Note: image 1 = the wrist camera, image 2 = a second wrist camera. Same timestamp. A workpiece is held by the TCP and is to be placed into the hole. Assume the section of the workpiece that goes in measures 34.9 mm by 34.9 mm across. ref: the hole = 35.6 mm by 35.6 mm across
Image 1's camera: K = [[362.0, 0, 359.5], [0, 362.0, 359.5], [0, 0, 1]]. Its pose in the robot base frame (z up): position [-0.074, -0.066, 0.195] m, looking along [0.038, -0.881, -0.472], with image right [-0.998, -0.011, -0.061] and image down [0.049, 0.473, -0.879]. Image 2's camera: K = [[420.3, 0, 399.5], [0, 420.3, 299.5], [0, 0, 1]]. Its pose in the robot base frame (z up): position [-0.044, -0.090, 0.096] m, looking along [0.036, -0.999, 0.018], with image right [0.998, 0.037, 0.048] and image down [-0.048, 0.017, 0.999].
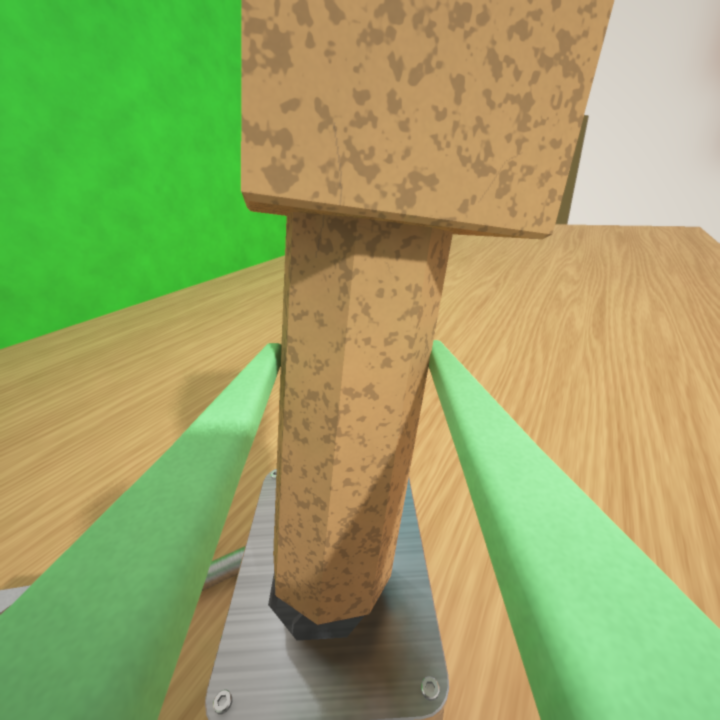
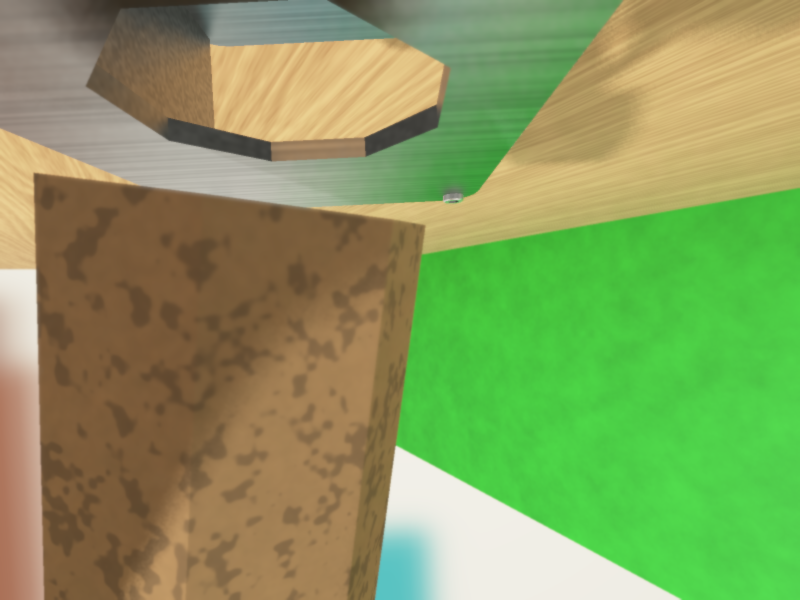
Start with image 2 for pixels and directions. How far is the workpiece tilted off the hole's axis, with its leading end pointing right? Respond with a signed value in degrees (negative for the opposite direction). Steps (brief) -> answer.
Leading end at (257, 203)
30 mm back along its center line: (240, 454)
If it were straight, that would be at (272, 476)
The difference has a component of 34.0 px left
At about 9.2 px/mm, that's 34.0 / 9.2 = 3.7 mm
Its back end leans asin(3.7 / 30) = 7° that way, so its leading end points right
=> 7
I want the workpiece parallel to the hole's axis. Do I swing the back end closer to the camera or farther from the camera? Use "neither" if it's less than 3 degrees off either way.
closer
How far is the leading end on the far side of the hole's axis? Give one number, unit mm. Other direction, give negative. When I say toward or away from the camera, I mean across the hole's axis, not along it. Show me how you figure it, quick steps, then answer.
Image 2: leading end at (257, 203), hole at (288, 110)
Image 1: leading end at (331, 564), hole at (325, 578)
Let g be the gap along the axis, d the offset away from image 2's camera, and s the offset to the right in image 2
s ≈ -3.8 mm
In image 2 it looks 9.5 mm out along the axis: 0.92 g + 0.39 d + 0.02 s = 9.5
In image 1 it looks 3.0 mm out along the axis: 0.53 g + 0.74 d + 0.41 s = 3.0
Solving: g = 11.2 mm, d = -1.9 mm
=> -1.9
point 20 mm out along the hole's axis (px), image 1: (318, 539)
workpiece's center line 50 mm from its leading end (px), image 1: (346, 424)
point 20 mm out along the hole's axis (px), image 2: (297, 284)
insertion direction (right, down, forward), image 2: [-0.05, -1.00, -0.02]
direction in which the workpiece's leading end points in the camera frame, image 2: [0.13, -0.98, -0.17]
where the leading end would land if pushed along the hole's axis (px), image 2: (251, 101)
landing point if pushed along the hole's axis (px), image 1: (334, 585)
